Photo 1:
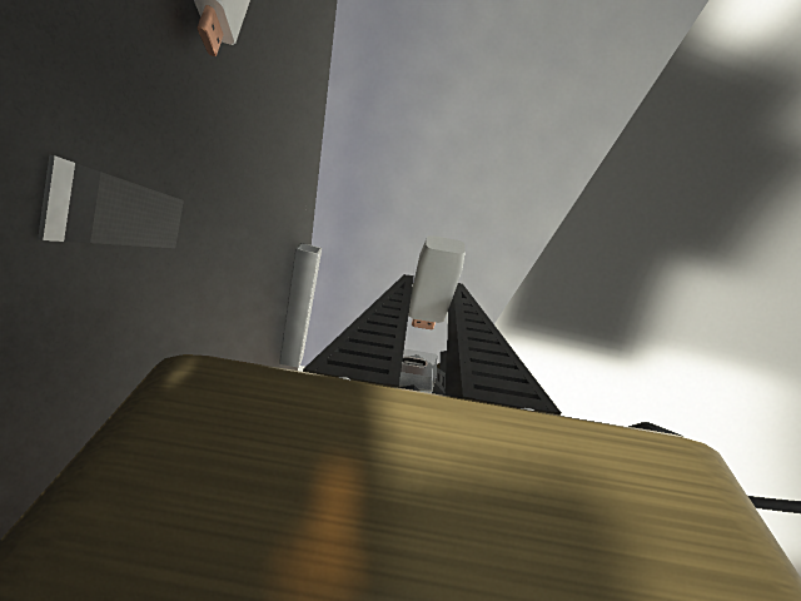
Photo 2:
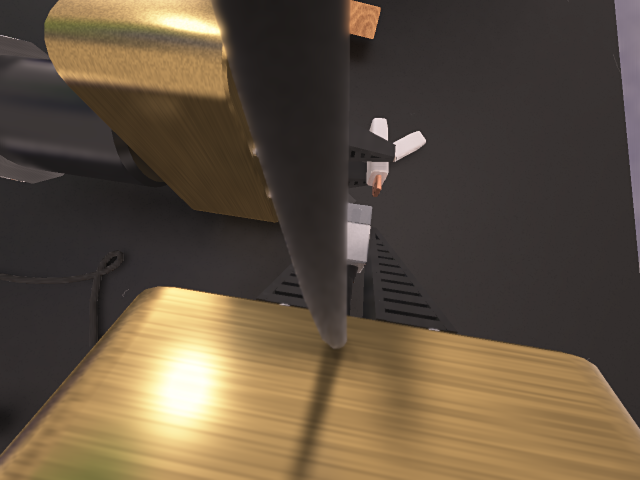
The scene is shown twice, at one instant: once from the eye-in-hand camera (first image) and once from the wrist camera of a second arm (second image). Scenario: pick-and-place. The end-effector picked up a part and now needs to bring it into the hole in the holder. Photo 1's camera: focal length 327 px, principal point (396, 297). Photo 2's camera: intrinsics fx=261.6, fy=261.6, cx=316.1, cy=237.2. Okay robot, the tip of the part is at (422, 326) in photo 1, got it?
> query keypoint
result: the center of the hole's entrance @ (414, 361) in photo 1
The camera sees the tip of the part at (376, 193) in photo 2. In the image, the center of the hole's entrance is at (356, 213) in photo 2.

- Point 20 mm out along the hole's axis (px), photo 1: (422, 322)
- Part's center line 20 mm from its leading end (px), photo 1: (433, 285)
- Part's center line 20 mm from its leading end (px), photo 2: (377, 154)
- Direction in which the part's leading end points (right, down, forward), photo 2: [-0.08, 0.95, -0.32]
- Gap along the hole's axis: 11 mm
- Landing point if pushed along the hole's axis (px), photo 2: (374, 215)
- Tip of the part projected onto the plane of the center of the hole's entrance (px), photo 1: (418, 346)
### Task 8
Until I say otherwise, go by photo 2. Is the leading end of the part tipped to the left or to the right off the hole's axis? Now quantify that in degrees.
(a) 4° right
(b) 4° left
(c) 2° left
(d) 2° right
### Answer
a
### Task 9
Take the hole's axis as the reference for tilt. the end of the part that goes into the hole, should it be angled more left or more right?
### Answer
left
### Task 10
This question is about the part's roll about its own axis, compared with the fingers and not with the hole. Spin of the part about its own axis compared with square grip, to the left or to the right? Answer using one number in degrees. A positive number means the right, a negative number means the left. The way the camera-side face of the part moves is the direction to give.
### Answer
2
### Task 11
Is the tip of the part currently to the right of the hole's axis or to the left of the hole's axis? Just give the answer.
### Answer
Right
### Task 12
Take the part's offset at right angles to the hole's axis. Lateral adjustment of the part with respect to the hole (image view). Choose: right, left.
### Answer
Left
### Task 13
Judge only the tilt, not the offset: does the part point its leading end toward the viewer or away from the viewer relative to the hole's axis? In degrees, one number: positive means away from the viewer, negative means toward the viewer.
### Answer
2
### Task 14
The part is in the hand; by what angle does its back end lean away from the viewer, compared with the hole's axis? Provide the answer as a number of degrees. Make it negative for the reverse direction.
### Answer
-2
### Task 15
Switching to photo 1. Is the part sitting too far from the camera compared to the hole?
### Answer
Yes
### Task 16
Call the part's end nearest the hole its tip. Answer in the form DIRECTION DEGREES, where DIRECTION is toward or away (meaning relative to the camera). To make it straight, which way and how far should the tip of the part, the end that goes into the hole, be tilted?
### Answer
toward 4
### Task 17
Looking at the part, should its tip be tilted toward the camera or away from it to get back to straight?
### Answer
toward
